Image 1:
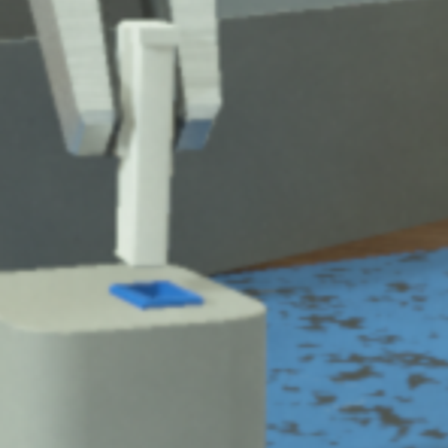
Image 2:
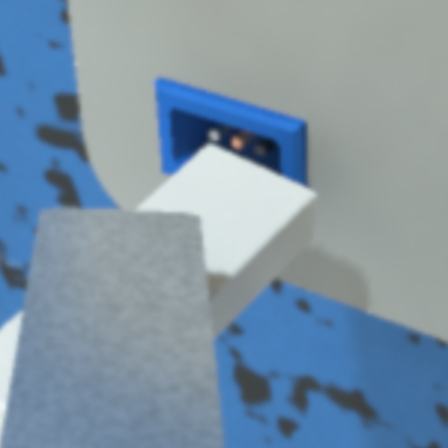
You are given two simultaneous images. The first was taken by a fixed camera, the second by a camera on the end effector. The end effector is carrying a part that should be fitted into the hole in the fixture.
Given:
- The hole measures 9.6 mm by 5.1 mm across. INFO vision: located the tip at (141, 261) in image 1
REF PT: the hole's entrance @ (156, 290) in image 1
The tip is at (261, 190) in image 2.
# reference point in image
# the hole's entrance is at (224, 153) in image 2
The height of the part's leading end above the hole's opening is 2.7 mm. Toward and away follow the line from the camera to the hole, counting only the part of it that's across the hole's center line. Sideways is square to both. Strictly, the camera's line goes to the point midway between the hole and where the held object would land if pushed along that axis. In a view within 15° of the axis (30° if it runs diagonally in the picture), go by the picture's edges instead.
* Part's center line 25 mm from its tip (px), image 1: (149, 55)
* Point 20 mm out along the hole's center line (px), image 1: (155, 124)
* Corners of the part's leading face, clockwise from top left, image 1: (116, 255), (151, 255), (167, 267), (131, 267)
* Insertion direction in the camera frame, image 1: [0.02, 0.96, 0.27]
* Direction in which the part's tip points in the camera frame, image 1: [-0.03, 0.97, 0.26]
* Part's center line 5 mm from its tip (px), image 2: (220, 229)
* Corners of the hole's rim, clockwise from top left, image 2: (168, 105), (280, 140), (282, 201), (173, 164)
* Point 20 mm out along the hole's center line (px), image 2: (49, 299)
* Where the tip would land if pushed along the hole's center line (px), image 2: (283, 171)
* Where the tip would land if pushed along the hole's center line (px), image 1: (141, 283)
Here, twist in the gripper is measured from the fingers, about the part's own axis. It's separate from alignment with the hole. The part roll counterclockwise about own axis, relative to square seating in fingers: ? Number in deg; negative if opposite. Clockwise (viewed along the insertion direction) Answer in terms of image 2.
0
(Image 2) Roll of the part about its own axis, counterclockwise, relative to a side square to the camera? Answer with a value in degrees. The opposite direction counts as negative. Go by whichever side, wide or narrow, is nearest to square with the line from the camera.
31
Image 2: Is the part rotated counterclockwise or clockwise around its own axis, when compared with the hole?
Clockwise
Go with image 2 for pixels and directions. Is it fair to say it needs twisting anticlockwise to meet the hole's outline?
Yes
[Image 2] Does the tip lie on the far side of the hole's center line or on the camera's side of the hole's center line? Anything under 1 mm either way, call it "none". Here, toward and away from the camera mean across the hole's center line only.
Camera's side
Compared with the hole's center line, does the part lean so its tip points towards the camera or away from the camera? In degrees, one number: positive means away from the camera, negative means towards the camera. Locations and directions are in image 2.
-2
